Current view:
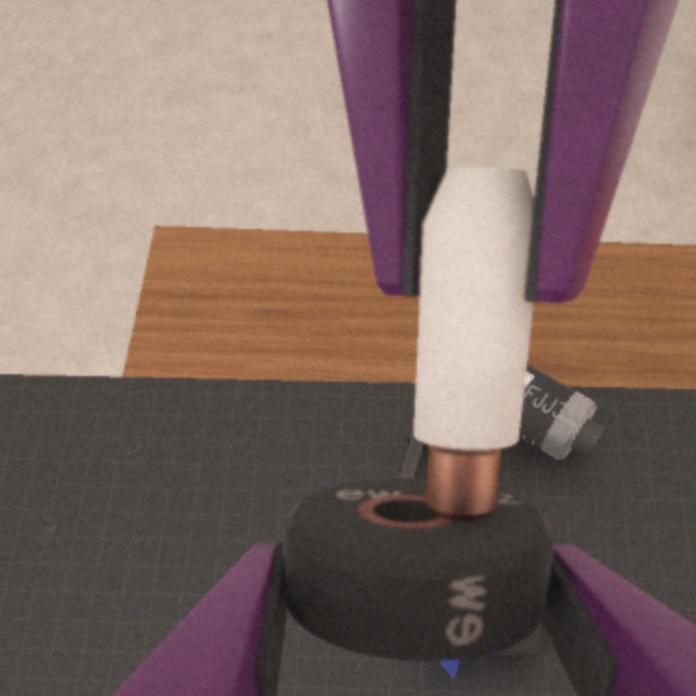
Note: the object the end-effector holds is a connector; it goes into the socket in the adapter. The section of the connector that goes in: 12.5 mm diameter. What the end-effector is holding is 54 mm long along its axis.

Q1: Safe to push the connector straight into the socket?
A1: No. Shift the connector 9.5 mm left and 0.8 mm away from the camera. Then guide it straight in.

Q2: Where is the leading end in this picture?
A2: [459, 513]

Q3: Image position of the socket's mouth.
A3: [407, 510]

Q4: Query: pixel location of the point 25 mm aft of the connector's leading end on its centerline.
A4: [470, 370]

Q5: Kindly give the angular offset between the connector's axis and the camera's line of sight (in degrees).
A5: 71

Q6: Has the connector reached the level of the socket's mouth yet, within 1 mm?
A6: Yes

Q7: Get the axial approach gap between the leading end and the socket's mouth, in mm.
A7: 0.3

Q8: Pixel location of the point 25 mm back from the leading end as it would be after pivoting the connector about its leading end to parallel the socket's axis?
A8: [470, 370]

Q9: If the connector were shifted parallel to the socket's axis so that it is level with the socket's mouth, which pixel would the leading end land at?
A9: [459, 514]
